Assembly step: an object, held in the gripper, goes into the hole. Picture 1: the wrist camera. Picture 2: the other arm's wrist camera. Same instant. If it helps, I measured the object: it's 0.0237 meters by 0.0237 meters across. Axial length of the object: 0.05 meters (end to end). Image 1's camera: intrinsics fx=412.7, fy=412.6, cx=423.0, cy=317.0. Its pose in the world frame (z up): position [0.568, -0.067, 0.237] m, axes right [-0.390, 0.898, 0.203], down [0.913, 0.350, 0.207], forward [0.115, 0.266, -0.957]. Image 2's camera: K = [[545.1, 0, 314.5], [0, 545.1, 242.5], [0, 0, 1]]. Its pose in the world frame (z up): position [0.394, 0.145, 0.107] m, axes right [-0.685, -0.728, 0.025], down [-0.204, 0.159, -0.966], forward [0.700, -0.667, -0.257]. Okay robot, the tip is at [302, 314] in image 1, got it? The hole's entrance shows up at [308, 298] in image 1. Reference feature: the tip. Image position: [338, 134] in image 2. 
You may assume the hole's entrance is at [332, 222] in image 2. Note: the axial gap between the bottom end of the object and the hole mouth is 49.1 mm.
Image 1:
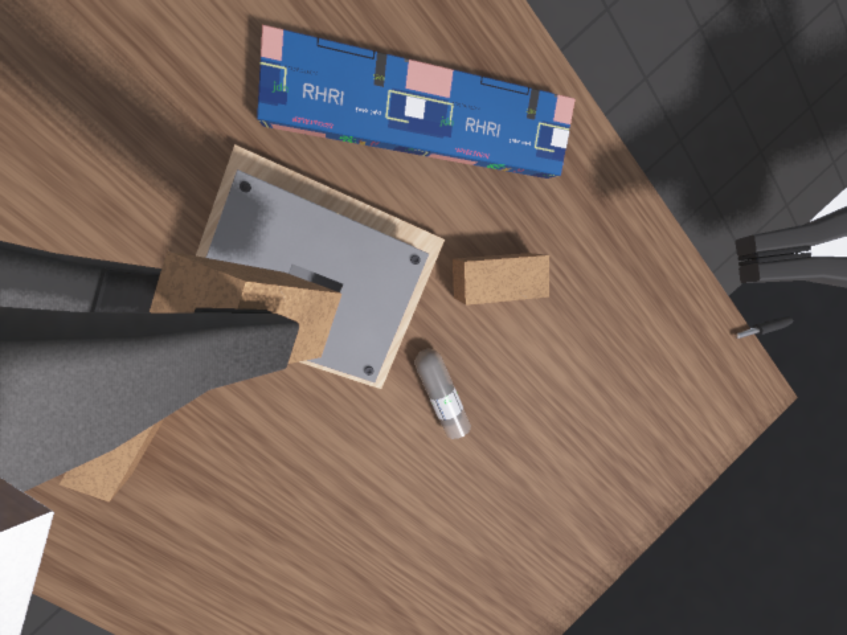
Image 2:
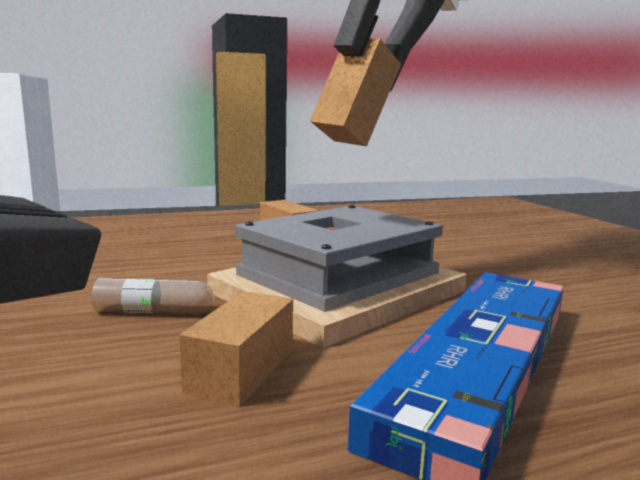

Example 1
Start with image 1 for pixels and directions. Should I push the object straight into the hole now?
No. Tilt the object's back end 26.1° right and 11.8° down in the image, pivoting on its tip. Twist it 4.1° clockwise, as seen from its back end. Move the object 1 mm left and 2 mm down in the image. Then slide it straight in.

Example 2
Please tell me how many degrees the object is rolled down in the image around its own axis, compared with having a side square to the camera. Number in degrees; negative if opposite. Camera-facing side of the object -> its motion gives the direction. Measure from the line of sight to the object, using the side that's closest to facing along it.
+18.9

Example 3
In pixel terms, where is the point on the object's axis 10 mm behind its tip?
[286, 314]

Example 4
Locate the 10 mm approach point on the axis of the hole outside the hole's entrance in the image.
[307, 302]

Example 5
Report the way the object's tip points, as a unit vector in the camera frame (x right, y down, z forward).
[0.25, 0.00, 0.97]

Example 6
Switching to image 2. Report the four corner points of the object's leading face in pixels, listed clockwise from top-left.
[309, 121], [343, 125], [366, 146], [333, 141]

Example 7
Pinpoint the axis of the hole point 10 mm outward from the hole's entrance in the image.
[332, 205]

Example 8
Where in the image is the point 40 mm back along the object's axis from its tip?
[366, 67]

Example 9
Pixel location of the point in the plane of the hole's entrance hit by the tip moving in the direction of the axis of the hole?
[335, 223]

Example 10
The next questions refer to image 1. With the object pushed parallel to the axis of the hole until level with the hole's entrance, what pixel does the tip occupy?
[310, 293]
